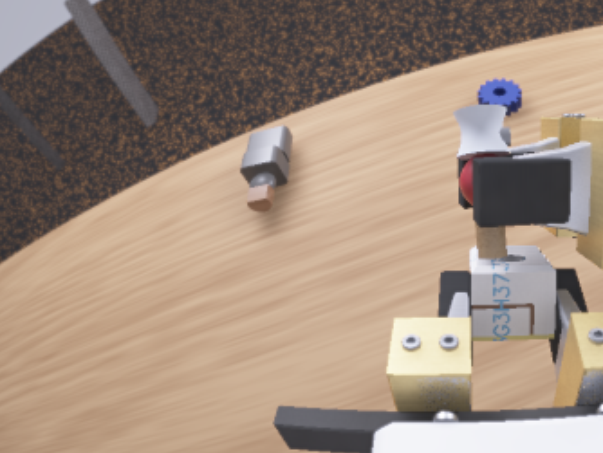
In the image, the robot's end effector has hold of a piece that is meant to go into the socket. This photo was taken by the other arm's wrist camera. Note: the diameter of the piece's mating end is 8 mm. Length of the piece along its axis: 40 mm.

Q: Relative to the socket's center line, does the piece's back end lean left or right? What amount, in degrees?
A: left, 4°

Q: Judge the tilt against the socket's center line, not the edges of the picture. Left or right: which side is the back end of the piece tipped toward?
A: Left

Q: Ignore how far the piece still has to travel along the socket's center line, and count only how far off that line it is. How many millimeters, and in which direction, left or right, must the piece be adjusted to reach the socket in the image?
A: 4.8 mm, right

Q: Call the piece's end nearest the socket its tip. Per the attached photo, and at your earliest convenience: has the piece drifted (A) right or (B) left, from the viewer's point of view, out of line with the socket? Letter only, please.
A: B

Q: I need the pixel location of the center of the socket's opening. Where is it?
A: [510, 258]

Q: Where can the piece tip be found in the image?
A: [492, 257]

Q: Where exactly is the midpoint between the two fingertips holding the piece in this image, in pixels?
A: [467, 185]

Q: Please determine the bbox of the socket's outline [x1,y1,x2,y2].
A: [494, 254, 526, 262]

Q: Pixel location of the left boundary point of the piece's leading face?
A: [478, 258]

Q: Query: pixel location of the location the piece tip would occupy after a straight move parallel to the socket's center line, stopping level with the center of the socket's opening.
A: [492, 260]

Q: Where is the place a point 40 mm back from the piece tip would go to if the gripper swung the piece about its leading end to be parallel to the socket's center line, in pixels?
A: [490, 107]
